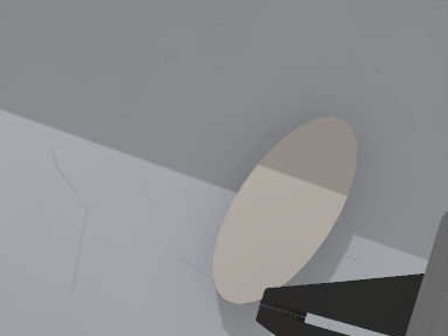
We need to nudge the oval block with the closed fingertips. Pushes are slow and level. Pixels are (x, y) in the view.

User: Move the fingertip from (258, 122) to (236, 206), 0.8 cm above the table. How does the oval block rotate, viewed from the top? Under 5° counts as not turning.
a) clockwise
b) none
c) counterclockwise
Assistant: c
